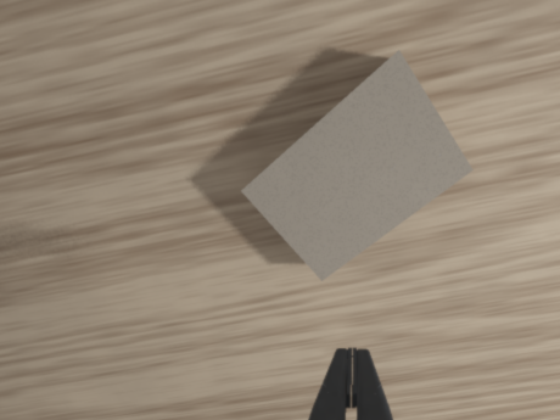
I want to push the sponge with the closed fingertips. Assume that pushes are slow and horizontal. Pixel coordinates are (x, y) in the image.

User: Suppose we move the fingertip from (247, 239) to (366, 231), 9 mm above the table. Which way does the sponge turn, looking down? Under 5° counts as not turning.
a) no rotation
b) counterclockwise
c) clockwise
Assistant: b

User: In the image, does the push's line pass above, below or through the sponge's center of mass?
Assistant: Below it

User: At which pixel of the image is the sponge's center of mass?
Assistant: (355, 176)

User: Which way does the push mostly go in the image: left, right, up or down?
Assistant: right
